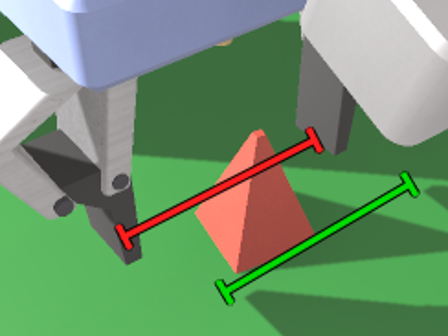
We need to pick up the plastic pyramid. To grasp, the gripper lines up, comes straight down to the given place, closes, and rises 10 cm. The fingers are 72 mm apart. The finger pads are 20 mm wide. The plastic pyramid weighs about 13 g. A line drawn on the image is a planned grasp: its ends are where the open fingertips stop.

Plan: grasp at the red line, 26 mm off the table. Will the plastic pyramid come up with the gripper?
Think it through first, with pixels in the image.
Open fingertips: (124, 236) and (314, 140)
Way in: clear.
The fingers overlap it by 14 mm from their tips.
Width at the pads: 13 mm
Once gripped, the pads press on it about 20° from head-on.
Weight: about 13 g
Center of mass: (256, 203), 0 mm horizontally from the middle of where it's gripped
The pads can hold that.
Answer: Yes
